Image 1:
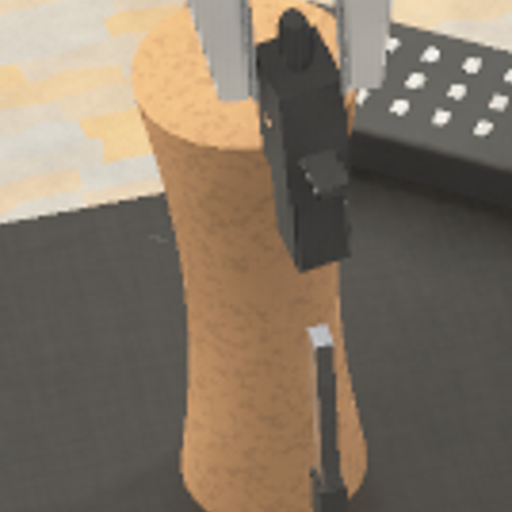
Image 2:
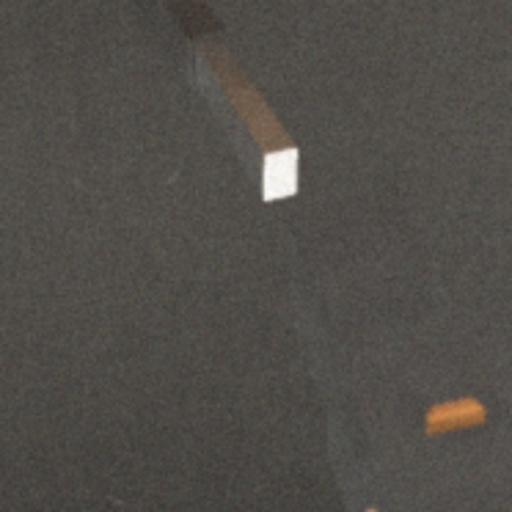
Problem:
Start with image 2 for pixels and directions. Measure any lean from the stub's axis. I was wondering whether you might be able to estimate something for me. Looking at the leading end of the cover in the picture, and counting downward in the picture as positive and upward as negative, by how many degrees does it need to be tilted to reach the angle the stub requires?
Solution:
+6°
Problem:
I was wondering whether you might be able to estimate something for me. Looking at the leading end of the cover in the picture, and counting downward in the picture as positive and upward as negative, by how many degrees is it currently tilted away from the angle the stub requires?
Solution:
-6°
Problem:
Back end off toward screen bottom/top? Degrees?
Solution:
Toward screen bottom, 6°
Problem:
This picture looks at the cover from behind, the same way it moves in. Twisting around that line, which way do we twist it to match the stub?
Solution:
Clockwise.
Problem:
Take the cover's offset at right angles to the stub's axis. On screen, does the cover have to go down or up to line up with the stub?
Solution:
Down
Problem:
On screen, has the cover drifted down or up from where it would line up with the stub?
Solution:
Up
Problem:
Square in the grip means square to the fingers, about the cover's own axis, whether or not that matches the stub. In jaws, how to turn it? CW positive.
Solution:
+17°
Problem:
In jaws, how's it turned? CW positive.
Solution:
-17°
